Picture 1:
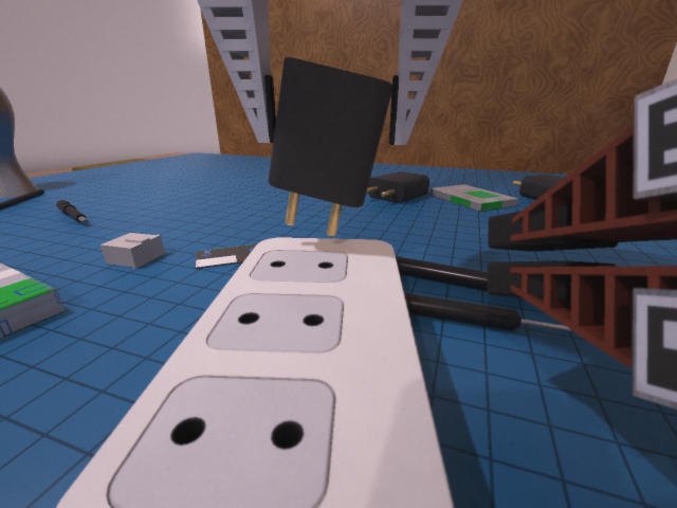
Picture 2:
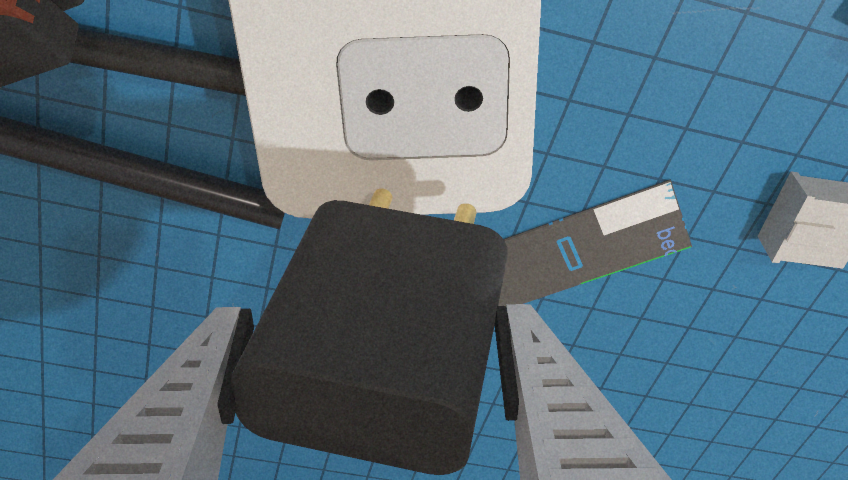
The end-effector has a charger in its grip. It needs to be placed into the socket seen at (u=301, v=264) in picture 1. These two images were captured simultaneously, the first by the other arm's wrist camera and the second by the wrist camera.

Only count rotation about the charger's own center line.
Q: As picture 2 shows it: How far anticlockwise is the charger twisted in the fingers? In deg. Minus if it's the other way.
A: -4
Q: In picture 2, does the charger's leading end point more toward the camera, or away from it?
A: Away
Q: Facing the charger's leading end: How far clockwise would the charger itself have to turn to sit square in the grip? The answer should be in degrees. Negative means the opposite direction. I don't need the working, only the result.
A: 4
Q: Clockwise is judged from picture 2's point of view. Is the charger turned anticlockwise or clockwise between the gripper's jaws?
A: Clockwise
